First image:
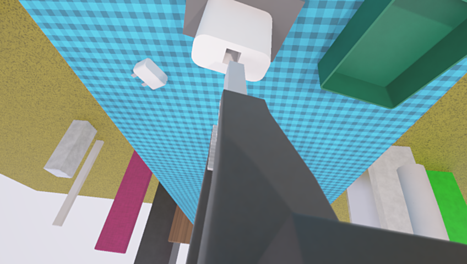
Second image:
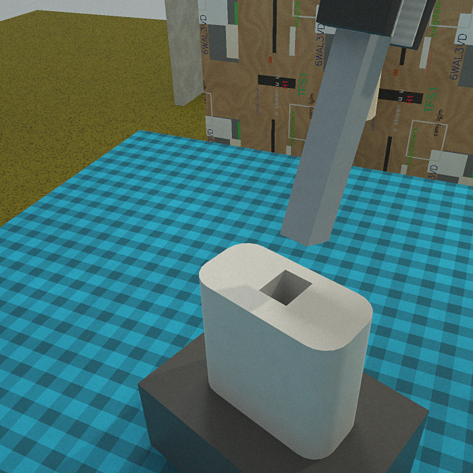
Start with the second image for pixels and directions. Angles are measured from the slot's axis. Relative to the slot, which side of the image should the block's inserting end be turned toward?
Right

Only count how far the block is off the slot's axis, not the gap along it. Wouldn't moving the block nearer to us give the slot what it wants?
Yes

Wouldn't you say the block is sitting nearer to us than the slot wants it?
No

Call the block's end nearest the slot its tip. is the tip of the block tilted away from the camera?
no

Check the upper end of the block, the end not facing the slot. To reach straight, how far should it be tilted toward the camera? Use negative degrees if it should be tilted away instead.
18°

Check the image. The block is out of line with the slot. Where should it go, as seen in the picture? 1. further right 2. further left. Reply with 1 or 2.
2

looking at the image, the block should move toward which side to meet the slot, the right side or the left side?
the left side

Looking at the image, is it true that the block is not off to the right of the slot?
No
